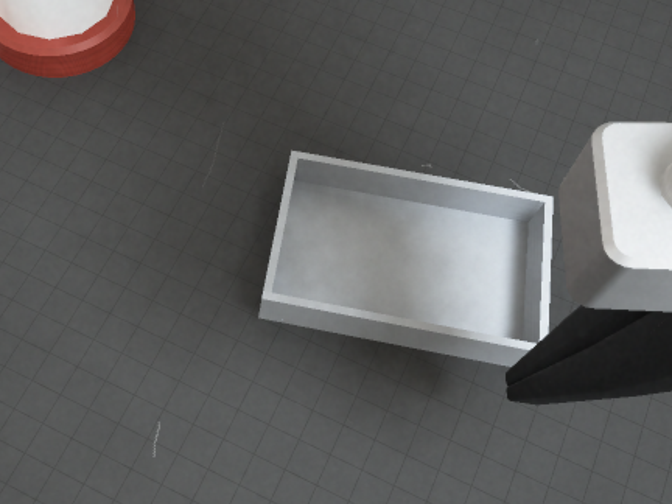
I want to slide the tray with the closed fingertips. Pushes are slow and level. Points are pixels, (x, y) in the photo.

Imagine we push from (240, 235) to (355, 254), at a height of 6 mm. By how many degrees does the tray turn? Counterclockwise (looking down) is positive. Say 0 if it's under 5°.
0

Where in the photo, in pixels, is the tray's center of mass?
(403, 261)

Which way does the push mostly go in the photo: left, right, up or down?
right
